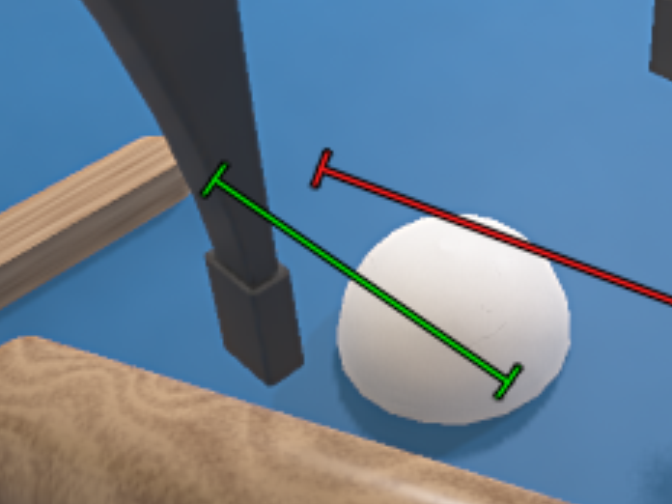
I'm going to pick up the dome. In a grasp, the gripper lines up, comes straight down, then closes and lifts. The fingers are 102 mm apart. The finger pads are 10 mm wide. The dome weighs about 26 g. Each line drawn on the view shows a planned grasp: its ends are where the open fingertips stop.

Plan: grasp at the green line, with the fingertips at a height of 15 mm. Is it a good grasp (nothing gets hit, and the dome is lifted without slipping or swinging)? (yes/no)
no
